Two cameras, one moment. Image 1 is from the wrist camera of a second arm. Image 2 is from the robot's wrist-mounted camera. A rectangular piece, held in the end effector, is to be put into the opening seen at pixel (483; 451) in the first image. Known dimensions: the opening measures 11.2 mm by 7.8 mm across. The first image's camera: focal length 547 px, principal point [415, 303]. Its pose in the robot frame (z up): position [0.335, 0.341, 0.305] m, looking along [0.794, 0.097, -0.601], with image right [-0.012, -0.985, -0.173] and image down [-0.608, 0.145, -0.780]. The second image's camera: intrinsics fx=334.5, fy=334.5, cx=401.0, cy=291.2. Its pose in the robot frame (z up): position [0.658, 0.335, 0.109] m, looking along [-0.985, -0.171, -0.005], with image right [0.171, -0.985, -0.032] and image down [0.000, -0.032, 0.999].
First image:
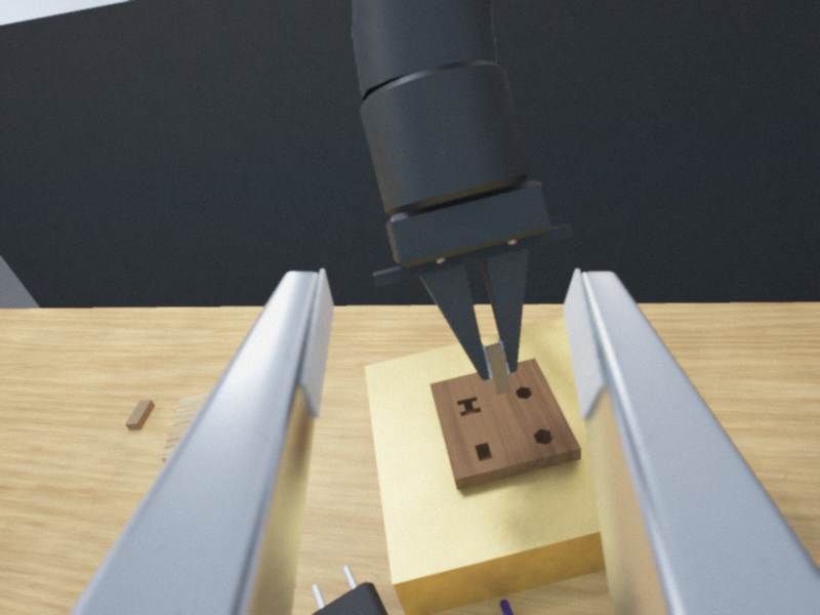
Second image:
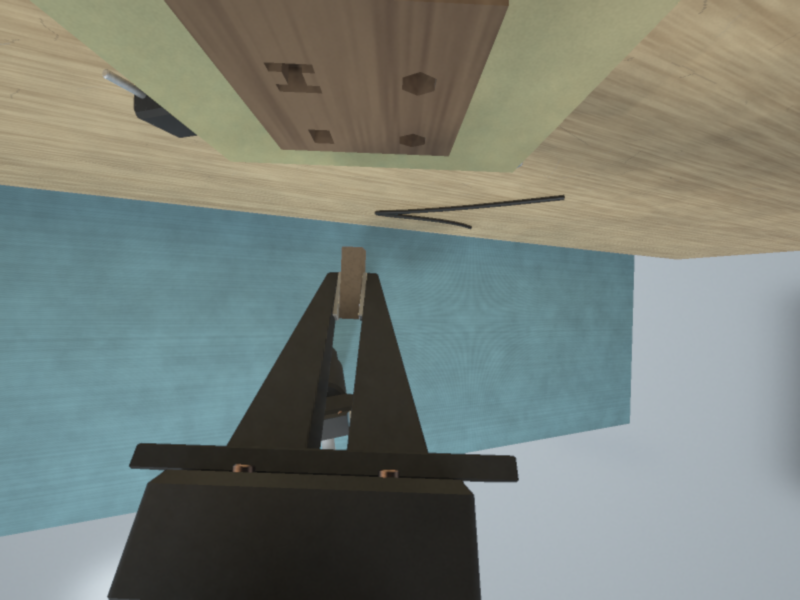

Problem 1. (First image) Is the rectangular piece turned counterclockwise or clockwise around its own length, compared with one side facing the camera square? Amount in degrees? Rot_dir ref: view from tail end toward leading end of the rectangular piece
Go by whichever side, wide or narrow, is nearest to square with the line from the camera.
Counterclockwise, 13°
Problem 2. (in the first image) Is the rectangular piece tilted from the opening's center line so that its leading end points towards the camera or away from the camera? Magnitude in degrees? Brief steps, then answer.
If it were straight, the rectangular piece would be seen about 43° from end-on
It's seen about 43° from end-on
Its tail end leans 43 - 43 = 0°
=> 0°
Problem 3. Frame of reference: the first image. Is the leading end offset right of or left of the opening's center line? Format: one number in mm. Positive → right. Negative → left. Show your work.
Leading end at [499, 386], opening at [483, 451]
Gap along the axis ≈ 43.0 mm
Pushed straight in, it lands at [506, 438]
Its miss has a component of 24.0 px right
Scale that way ≈ 1.79 px/mm
Offset = 24.0 / 1.79 = 13.4 mm
=> 13.4
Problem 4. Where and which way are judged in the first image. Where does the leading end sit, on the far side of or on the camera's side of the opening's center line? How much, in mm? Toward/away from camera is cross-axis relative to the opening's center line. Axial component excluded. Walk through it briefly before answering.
The first image: leading end at [499, 386], opening at [483, 451]
The second image: leading end at [354, 248], opening at [321, 137]
Let g be the gap along the axis, d the offset away from the first image's camera, and s the offset to the right in the first image
s ≈ 13.4 mm
In the first image it looks 31.3 mm out along the axis: 0.6 g + 0.8 d - 0.03 s = 31.3
In the second image it looks 35.9 mm out along the axis: 0.91 g - 0.41 d - 0.03 s = 35.9
Solving: g = 43.2 mm, d = 7.3 mm
=> Far side, 7.3 mm
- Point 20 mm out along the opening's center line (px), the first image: [480, 428]
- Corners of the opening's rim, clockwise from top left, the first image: [474, 445], [487, 442], [493, 458], [479, 461]
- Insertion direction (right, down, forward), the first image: [0.17, 0.78, 0.60]
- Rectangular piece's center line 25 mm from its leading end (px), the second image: [351, 316]
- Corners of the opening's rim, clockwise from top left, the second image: [307, 129], [329, 130], [334, 143], [315, 143]
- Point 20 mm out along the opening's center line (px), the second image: [320, 189]
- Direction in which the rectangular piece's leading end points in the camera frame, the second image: [0.04, -1.00, 0.00]
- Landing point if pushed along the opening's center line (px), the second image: [358, 132]
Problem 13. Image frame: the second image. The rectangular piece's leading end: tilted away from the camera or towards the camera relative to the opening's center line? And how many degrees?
0°
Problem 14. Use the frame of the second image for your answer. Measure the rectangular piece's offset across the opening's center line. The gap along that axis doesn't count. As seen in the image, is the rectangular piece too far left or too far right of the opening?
Too far right
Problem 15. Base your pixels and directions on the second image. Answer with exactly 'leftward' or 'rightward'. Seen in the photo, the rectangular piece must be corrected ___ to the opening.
leftward
